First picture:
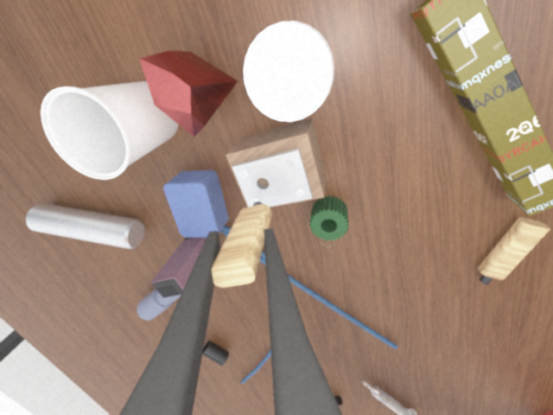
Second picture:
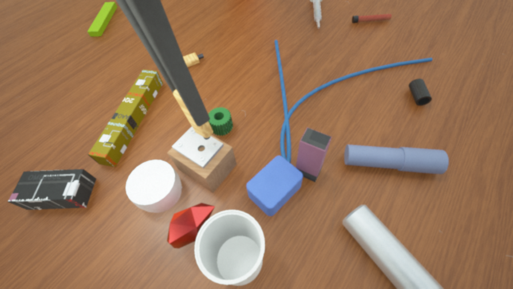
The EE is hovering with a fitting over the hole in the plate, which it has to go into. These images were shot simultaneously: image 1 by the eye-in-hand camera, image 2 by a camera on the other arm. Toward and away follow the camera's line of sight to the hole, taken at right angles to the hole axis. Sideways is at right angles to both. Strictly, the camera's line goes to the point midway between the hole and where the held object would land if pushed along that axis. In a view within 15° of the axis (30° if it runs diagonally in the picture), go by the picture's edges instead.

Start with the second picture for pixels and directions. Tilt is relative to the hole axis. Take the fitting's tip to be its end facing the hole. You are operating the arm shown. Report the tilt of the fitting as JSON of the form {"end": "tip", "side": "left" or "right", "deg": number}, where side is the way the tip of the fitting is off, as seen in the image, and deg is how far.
{"end": "tip", "side": "right", "deg": 4.5}

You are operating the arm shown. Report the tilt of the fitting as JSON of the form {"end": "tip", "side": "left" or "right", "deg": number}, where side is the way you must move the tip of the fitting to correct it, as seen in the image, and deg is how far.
{"end": "tip", "side": "left", "deg": 4.5}

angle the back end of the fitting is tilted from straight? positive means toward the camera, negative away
-3.2°

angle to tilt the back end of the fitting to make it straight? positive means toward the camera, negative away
+3.2°

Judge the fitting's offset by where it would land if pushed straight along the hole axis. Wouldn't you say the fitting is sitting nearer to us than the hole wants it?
No

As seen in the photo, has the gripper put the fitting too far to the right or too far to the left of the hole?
It has put it too far to the right.

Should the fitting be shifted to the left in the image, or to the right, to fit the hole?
It should be shifted to the left.
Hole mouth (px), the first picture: (262, 183)
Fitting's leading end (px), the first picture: (258, 206)
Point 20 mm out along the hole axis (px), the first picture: (253, 200)
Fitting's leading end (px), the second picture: (207, 137)
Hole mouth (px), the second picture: (201, 148)
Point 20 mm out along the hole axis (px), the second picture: (195, 136)
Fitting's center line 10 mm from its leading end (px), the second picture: (203, 130)
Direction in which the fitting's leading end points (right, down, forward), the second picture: [0.15, 0.56, 0.82]
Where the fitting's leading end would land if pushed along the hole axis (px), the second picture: (209, 143)
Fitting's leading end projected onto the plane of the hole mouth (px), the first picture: (263, 197)

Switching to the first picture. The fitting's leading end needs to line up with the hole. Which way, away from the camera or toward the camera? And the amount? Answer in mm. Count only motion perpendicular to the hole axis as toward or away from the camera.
Toward, 8 mm

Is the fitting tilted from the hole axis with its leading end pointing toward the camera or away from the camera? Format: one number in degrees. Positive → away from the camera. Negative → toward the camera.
+5.1

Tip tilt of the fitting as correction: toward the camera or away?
As correction, the tip should be tilted 5.1° toward the camera.
